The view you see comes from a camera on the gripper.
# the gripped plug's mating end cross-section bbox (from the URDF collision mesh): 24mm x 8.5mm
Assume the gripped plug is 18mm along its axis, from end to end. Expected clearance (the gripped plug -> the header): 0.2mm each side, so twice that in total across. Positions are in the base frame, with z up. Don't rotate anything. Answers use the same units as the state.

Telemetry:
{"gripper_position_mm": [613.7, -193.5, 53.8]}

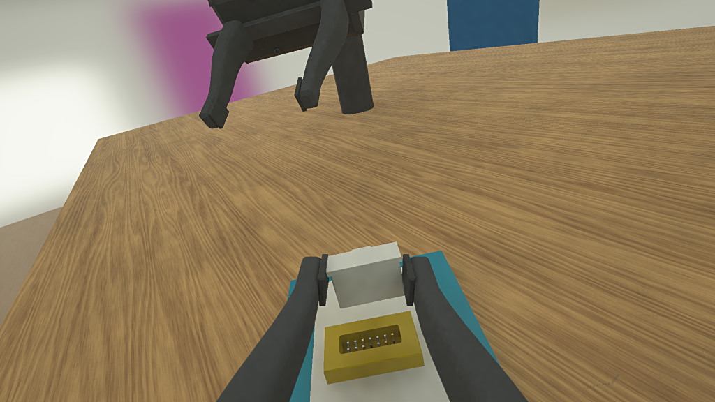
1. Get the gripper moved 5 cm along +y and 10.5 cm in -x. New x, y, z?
[508.7, -143.5, 53.8]
